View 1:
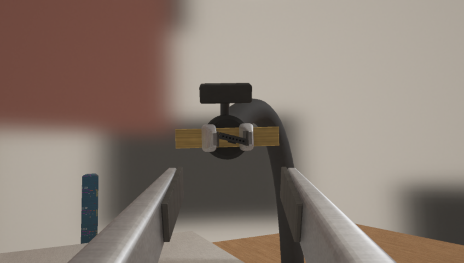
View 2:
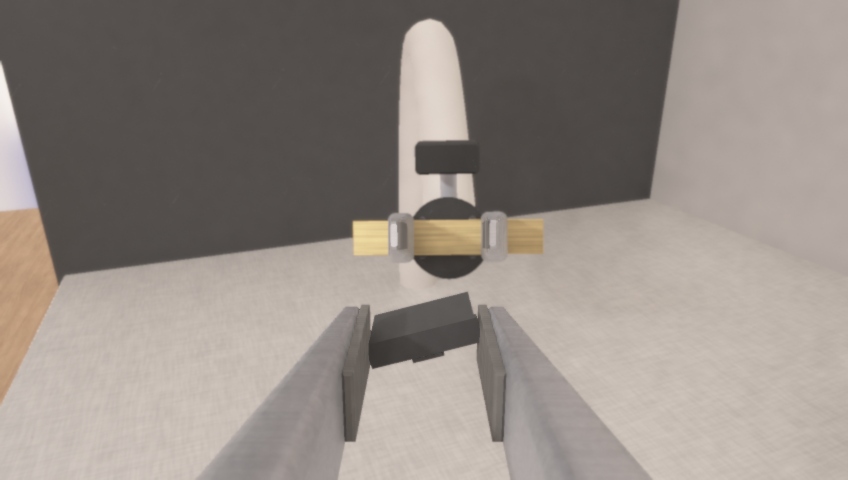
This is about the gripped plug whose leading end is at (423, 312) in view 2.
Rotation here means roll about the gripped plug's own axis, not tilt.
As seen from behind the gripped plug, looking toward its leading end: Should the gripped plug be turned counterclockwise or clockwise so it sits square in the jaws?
Clockwise
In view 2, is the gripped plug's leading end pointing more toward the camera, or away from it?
Away
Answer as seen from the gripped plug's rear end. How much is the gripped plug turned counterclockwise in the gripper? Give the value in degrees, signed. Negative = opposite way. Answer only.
15.2
